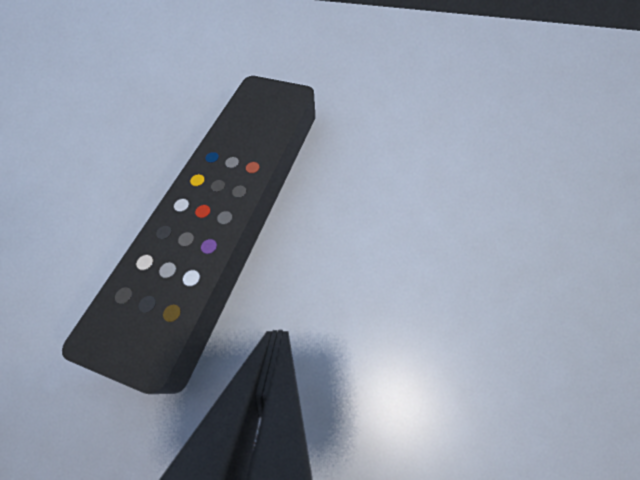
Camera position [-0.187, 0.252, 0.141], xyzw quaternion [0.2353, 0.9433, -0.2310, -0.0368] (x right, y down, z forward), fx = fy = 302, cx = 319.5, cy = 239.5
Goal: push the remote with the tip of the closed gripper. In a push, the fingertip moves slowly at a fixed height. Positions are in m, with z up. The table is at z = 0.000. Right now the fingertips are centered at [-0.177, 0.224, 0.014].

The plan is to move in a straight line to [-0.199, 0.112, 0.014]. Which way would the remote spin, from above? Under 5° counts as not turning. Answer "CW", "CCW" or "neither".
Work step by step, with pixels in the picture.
The push goes from [278, 338] to [235, 141].
In the picture, it goes mostly up.
The center of mass is at [220, 202]. Projected to the push's height, it's at [217, 197].
The push's line passes right of the center of mass.
Pushing up, right of the center of mass, turns it counterclockwise.
Answer: CCW
